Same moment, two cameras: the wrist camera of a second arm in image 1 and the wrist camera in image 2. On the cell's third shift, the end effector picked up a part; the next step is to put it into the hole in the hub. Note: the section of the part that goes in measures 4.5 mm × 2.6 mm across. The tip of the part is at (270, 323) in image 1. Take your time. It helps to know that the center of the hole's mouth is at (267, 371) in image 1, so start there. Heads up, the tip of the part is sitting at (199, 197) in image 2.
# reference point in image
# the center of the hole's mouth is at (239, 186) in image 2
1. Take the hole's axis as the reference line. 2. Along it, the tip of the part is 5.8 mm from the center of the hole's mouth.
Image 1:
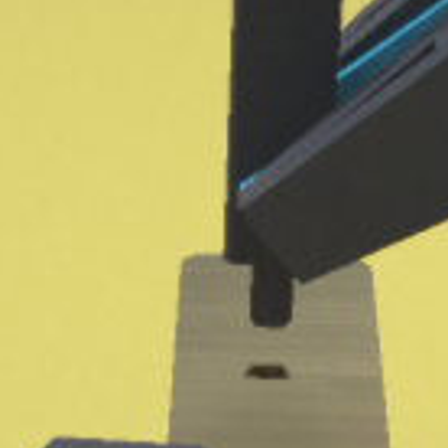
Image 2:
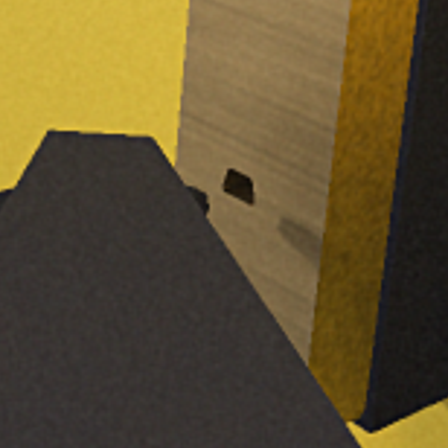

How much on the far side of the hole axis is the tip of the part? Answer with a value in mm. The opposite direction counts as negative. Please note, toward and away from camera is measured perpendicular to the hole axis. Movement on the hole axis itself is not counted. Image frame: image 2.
0.0
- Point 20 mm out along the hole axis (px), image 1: (276, 202)
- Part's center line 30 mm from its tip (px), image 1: (283, 55)
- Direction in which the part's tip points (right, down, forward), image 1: [0.00, 0.85, 0.52]
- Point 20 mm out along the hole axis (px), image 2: (96, 228)
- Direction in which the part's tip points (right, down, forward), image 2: [0.78, -0.13, 0.61]
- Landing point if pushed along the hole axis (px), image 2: (239, 186)
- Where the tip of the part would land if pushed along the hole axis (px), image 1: (267, 371)
